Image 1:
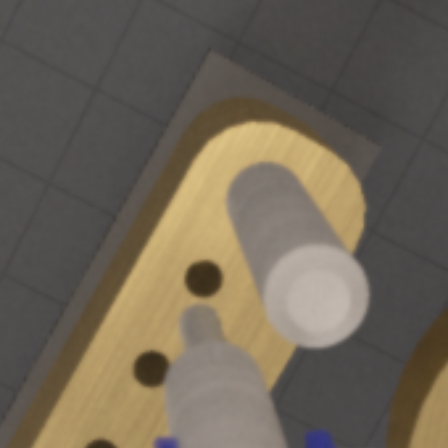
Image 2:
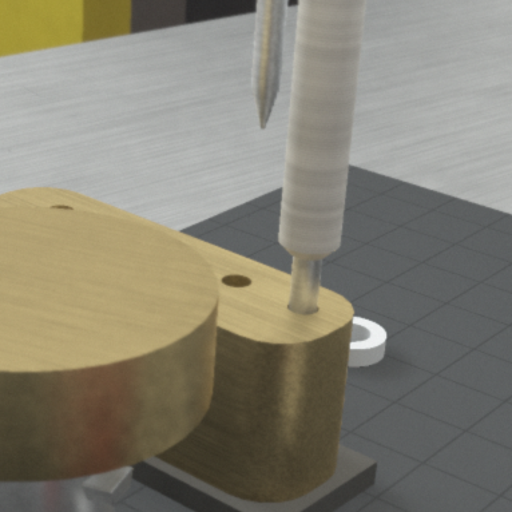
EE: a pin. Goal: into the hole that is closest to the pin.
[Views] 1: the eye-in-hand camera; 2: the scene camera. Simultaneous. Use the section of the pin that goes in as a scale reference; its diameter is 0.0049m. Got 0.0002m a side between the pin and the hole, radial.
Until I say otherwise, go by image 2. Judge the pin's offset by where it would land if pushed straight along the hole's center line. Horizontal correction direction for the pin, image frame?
left
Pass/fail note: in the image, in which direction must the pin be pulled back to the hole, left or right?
Left
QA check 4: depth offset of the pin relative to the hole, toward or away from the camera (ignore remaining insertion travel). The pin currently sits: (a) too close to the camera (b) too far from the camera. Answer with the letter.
b
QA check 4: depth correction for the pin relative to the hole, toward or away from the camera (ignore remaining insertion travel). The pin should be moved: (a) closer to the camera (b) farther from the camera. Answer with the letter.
a
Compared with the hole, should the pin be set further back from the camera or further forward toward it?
Further forward
